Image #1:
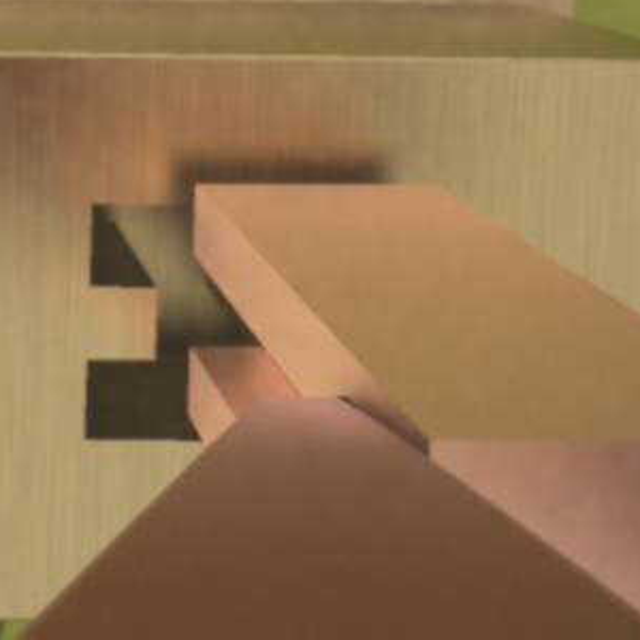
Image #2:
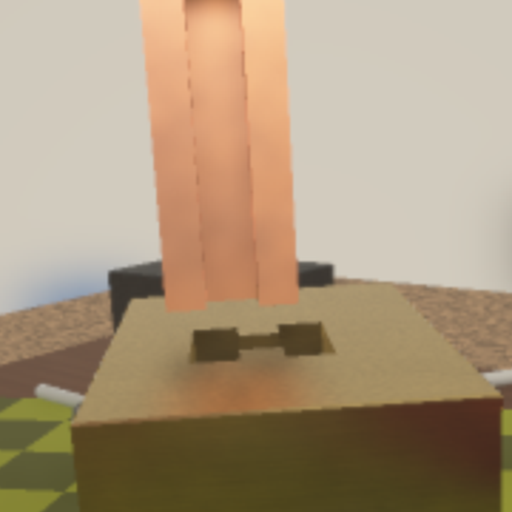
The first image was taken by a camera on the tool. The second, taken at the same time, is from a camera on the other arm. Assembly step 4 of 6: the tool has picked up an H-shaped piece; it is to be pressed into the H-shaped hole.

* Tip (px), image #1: [310, 300]
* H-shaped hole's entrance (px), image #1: [209, 324]
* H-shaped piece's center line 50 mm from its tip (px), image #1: [461, 462]
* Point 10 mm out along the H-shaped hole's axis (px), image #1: [227, 350]
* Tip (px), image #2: [231, 295]
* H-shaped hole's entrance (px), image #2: [259, 341]
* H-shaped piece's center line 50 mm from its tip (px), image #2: [214, 44]
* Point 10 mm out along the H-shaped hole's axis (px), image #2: [256, 292]
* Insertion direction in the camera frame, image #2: [0.05, 0.97, 0.24]
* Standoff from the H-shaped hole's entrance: 7.9 mm
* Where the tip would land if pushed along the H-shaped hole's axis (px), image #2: [233, 332]
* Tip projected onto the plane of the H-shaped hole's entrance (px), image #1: [293, 281]
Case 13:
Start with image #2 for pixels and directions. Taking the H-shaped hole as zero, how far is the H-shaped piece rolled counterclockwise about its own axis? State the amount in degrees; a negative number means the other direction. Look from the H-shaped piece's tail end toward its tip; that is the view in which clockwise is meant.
0.7
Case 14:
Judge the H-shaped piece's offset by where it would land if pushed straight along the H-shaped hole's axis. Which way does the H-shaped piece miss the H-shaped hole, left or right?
left
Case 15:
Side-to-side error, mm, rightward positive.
-5.2 mm
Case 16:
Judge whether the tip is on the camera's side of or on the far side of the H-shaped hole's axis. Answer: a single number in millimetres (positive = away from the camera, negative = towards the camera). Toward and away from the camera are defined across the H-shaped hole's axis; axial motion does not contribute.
9.2
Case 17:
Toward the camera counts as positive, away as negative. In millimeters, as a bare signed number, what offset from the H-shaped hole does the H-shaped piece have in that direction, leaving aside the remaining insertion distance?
-9.2
